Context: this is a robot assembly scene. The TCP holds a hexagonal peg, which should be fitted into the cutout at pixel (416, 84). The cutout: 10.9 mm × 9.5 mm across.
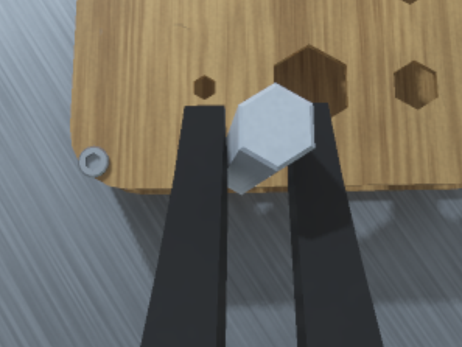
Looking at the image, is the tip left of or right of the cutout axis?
Left
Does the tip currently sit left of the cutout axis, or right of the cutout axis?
Left
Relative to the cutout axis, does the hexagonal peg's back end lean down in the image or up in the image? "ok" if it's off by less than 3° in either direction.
ok
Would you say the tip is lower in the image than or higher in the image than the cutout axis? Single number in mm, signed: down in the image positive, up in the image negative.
19.1
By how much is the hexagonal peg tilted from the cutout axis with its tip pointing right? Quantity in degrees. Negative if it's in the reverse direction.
-2
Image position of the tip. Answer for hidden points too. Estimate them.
(240, 169)
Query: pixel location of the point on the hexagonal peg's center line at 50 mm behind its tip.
(259, 146)
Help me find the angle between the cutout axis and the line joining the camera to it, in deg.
15°
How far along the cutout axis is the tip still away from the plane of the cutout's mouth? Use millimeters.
Hard to tell when looking along the axis: about 3 to 24 mm. A side view would help.
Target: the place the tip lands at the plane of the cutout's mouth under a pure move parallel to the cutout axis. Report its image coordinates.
(239, 174)
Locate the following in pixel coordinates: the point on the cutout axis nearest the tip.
(435, 69)
